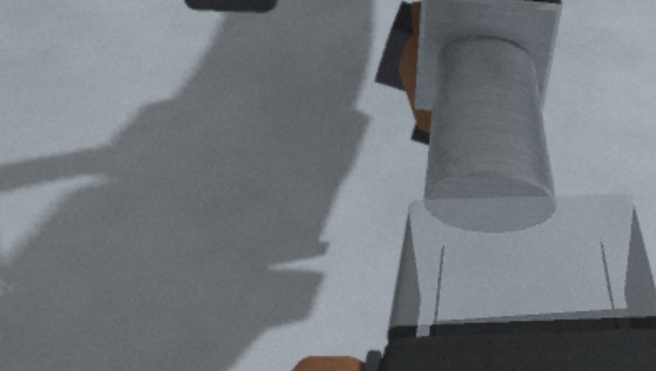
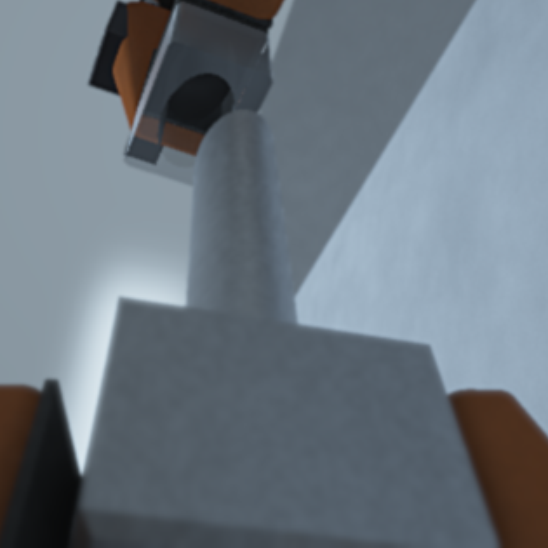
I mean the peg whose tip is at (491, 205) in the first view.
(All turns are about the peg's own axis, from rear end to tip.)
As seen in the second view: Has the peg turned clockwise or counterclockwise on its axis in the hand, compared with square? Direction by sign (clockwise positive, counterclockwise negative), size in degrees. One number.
13.6
